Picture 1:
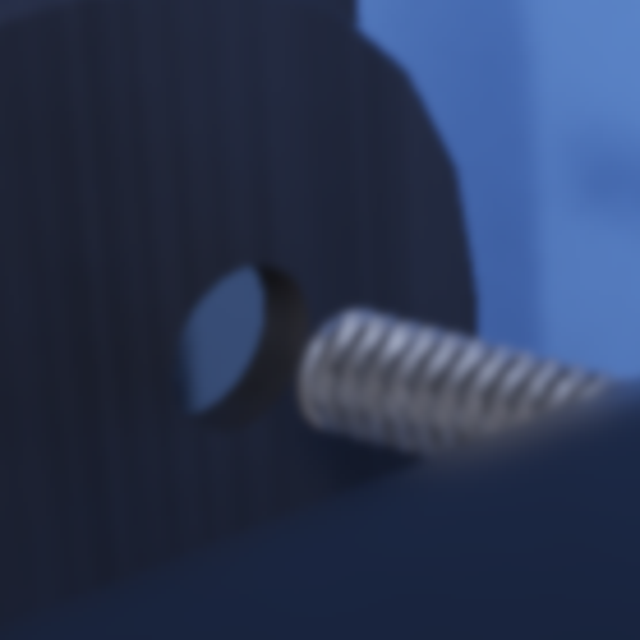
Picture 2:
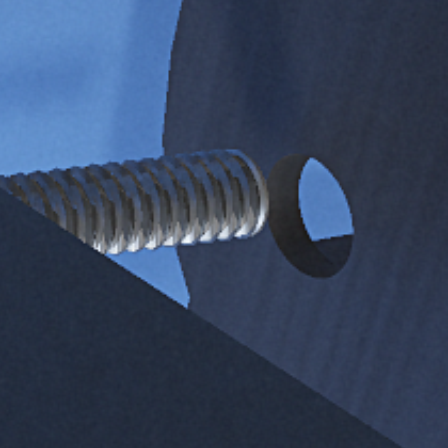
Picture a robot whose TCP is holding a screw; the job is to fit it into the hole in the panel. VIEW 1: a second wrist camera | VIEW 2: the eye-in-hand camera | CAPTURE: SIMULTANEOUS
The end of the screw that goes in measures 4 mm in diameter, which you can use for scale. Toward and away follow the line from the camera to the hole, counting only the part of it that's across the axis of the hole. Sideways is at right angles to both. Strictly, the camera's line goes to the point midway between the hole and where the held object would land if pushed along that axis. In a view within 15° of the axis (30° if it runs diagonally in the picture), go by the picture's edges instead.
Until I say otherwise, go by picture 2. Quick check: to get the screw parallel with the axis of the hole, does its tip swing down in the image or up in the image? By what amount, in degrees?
2° up
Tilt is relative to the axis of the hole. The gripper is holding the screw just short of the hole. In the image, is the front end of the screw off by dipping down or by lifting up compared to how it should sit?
down
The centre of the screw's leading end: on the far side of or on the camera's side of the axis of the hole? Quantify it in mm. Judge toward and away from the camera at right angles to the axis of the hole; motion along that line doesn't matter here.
0.7 mm to the far side
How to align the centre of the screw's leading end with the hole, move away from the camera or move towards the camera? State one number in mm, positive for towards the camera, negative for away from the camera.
0.7
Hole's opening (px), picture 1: (243, 349)
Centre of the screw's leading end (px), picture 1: (338, 367)
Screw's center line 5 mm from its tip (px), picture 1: (468, 401)
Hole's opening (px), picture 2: (307, 215)
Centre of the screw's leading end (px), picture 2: (243, 191)
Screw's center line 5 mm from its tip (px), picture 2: (145, 204)
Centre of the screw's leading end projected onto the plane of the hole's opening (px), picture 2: (288, 184)
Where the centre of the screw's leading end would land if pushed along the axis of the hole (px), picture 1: (280, 348)
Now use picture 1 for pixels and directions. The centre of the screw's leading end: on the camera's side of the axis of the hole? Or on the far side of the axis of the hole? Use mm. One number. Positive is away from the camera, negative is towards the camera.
1.6
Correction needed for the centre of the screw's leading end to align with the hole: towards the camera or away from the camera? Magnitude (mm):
1.6 mm towards
